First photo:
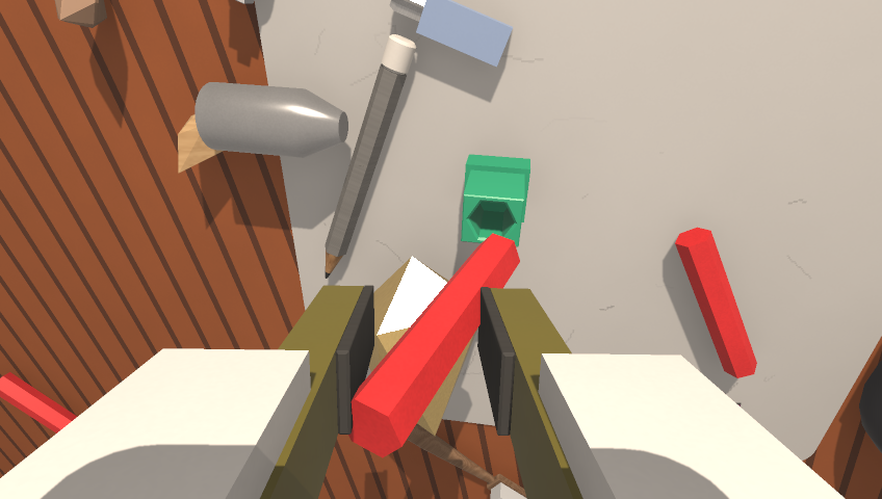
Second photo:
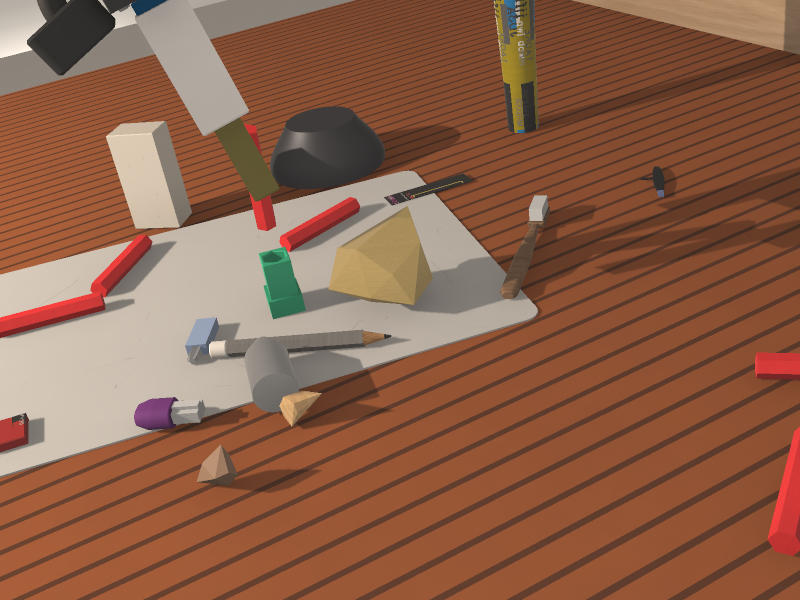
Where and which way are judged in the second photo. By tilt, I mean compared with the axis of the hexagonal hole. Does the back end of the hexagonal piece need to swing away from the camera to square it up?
Yes
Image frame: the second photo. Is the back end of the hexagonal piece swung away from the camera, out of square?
No
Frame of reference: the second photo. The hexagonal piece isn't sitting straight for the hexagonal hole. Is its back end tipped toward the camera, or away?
Toward
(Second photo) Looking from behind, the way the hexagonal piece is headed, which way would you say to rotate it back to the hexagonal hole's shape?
Counterclockwise.
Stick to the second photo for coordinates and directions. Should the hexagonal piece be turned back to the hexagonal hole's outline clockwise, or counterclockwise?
counterclockwise
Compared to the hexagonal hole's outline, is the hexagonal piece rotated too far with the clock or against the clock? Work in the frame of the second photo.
with
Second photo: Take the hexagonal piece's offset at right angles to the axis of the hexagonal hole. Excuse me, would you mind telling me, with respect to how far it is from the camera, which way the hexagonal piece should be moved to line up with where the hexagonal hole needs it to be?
Nearer the camera
